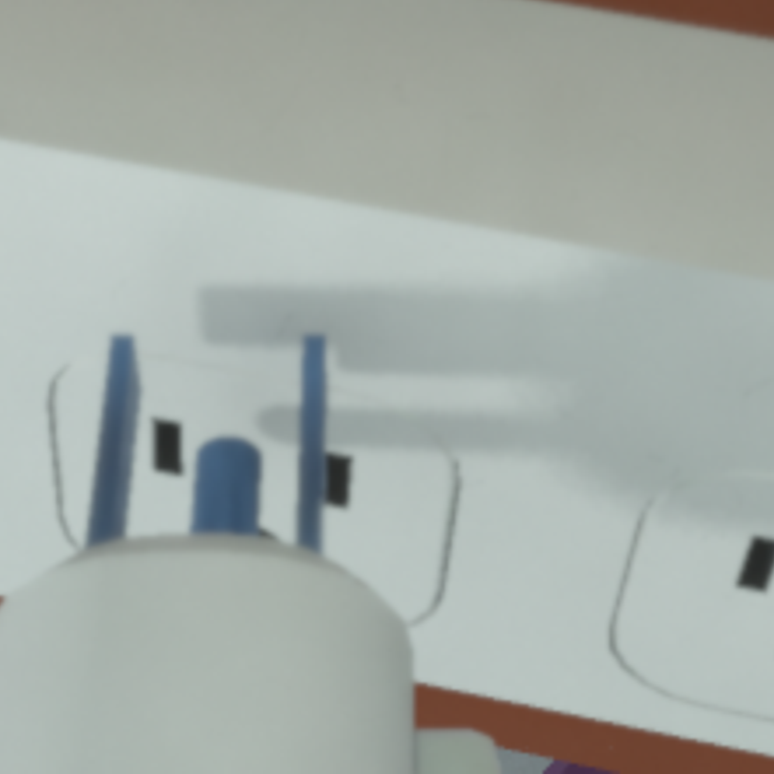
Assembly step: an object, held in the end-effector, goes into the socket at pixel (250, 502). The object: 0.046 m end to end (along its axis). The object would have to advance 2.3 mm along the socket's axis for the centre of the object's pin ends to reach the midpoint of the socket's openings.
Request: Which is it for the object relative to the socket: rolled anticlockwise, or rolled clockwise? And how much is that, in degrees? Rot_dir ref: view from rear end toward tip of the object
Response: 3 deg anticlockwise
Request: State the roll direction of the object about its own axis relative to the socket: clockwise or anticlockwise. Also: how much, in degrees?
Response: 3 deg anticlockwise
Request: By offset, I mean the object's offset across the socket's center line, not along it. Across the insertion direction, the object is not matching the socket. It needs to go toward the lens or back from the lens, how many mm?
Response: Back from the lens, 15.3 mm.
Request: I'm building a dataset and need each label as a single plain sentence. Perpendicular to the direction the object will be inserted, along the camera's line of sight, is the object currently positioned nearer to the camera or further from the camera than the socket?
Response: It is positioned nearer to the camera.
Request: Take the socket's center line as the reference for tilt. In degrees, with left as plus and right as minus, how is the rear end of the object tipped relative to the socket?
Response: -11°
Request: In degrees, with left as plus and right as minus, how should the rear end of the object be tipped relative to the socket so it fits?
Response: +11°
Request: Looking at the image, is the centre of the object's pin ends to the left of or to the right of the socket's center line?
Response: left
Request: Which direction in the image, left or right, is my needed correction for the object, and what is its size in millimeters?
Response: Right, 3.7 mm
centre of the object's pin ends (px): (225, 402)
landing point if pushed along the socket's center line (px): (233, 375)
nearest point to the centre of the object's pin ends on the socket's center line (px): (243, 528)
